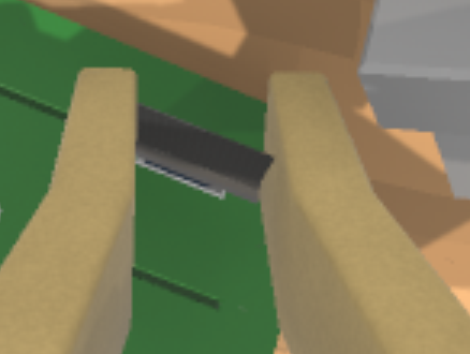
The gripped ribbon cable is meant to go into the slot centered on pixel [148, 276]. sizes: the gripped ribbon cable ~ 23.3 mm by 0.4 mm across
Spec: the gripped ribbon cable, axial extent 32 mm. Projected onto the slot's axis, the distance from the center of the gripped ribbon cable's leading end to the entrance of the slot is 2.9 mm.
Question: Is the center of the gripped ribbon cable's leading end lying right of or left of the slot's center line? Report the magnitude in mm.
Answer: Right, 5.3 mm
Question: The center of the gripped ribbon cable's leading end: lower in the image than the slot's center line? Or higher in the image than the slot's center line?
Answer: Higher
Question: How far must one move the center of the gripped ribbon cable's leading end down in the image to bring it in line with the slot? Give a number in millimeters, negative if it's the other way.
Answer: 15.7
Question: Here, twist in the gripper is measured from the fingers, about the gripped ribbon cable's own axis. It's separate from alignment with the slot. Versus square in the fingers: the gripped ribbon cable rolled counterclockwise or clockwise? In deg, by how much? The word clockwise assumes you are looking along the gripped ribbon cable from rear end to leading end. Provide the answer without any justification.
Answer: Clockwise, 21 degrees
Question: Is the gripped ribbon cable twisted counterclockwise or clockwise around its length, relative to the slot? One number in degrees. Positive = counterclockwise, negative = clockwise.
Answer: -3
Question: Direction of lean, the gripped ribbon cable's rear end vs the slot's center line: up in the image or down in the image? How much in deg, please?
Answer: Down, 8 degrees
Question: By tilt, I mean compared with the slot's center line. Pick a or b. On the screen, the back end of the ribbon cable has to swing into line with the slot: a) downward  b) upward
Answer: b
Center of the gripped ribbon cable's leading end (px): (188, 175)
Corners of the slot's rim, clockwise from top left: (76, 243), (221, 301), (219, 308), (73, 251)
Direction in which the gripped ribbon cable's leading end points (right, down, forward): [-0.08, 0.35, 0.93]
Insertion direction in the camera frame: [-0.30, 0.46, 0.84]
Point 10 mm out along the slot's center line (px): (165, 259)
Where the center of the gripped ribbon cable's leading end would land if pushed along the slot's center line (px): (183, 180)
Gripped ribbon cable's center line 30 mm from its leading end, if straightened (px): (250, 105)
